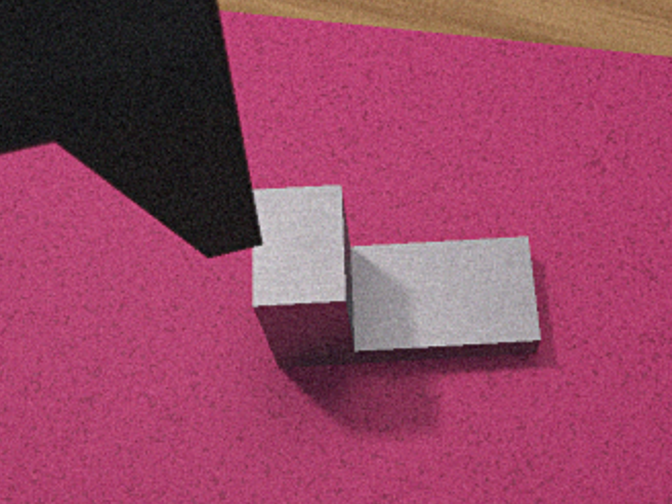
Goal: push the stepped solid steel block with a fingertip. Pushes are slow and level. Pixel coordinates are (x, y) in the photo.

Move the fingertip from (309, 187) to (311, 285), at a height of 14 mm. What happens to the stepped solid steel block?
It slides, and turns counterclockwise by about 30° (seen from above).
